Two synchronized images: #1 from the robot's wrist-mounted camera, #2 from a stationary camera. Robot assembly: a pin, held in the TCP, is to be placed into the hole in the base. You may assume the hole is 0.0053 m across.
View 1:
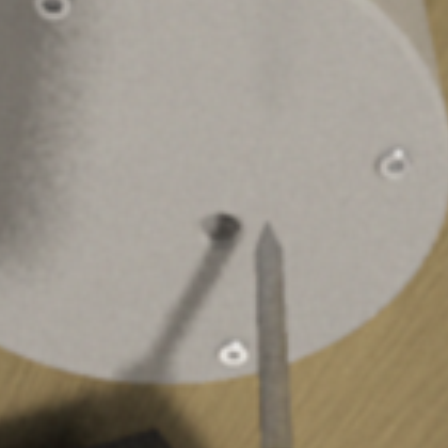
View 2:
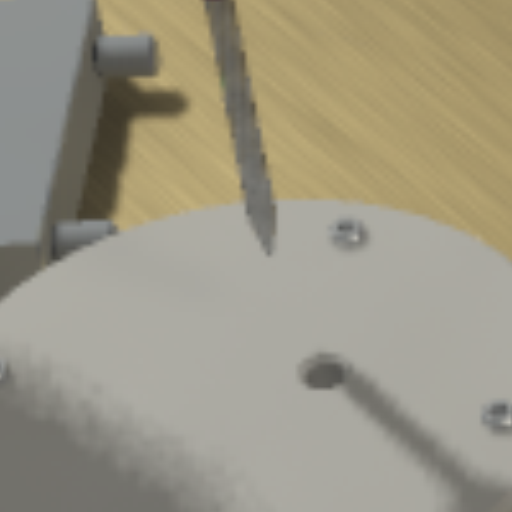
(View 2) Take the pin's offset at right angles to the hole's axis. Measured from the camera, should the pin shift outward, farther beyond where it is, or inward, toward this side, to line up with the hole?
Inward
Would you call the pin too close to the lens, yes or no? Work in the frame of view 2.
No
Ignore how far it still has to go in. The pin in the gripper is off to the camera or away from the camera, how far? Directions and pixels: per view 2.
Away from the camera, 11.6 mm.
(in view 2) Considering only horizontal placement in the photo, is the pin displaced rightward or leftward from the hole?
It's displaced leftward.
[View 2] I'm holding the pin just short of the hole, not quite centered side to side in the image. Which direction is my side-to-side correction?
Rightward.
